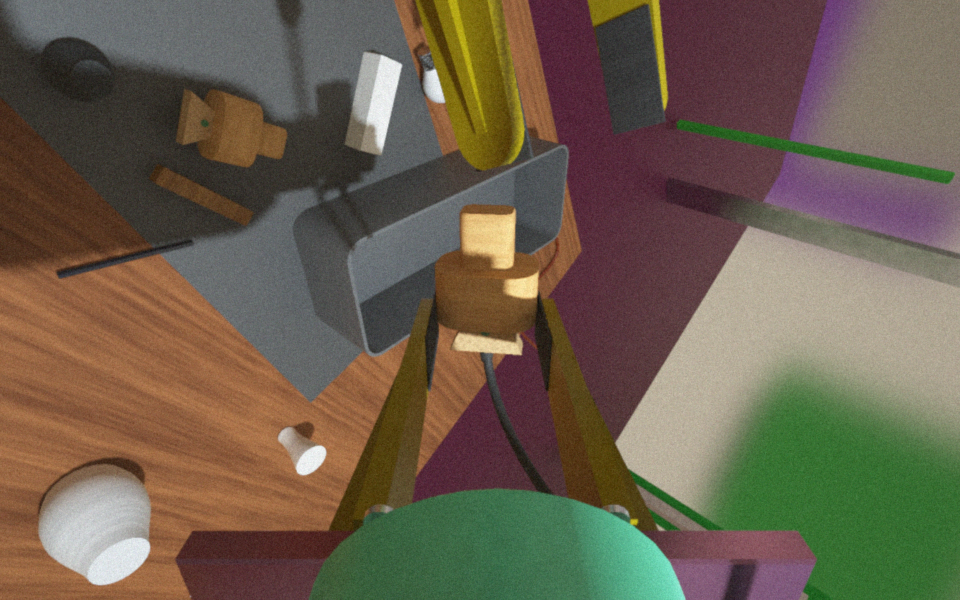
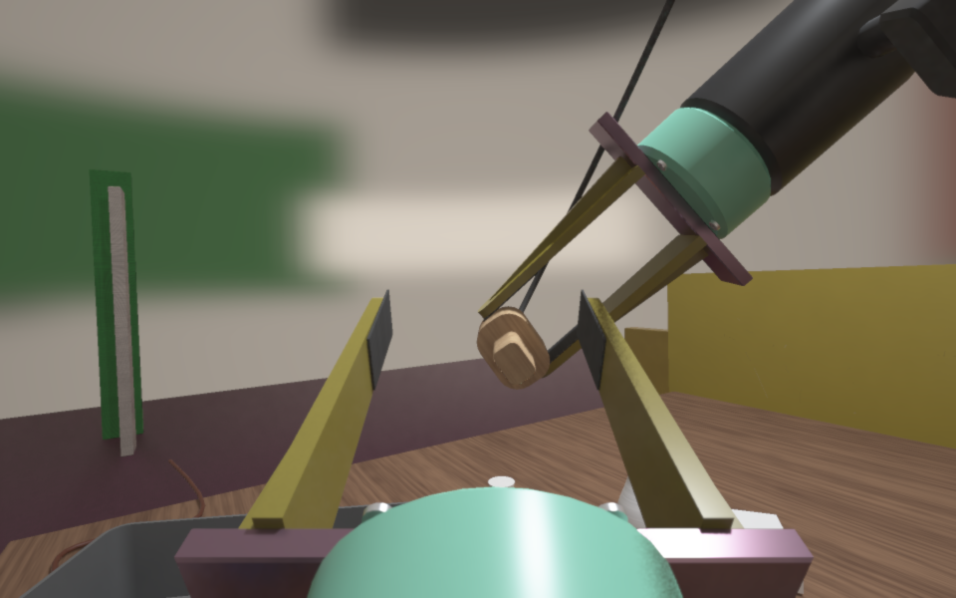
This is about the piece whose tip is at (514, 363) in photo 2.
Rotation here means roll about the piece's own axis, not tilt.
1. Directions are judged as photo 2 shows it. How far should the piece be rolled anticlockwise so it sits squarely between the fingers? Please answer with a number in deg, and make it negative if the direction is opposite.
7
